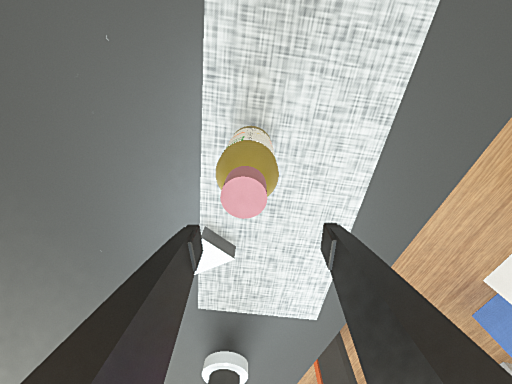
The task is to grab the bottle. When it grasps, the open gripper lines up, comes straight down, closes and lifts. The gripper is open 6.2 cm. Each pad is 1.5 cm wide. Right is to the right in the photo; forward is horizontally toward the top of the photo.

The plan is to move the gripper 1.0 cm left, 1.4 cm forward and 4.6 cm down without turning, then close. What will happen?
It's held firmly, and lifts cleanly.

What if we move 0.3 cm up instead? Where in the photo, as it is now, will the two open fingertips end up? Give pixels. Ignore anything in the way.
(200, 241) and (323, 239)

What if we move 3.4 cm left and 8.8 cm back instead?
(167, 340) and (256, 340)

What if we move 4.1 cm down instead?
(216, 201) and (305, 200)

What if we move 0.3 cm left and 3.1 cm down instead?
(208, 208) and (303, 207)

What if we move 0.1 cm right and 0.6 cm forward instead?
(202, 229) and (324, 227)

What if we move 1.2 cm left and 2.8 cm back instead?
(185, 276) and (293, 275)

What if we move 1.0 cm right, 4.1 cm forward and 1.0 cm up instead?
(210, 169) and (368, 165)

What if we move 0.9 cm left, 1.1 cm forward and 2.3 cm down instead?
(194, 199) and (298, 197)
